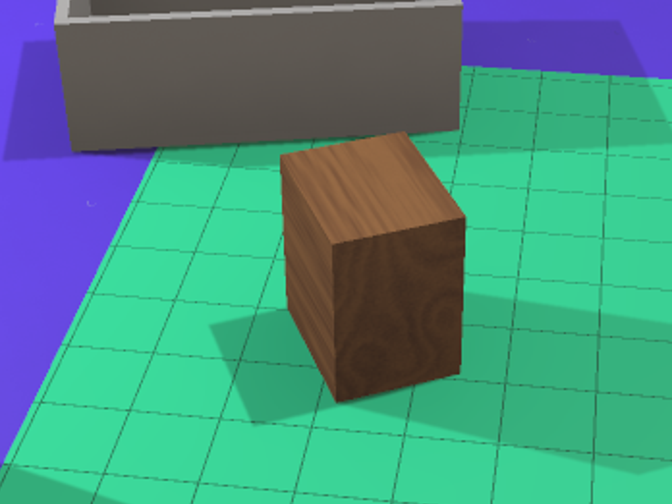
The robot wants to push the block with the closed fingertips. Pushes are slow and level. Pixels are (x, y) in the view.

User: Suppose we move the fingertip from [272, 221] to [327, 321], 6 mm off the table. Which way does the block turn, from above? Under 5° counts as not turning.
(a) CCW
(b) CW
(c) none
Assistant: a

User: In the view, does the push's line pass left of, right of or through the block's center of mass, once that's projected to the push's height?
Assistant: Left of it

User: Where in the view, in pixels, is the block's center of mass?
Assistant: [370, 265]

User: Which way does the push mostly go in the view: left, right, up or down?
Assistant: down
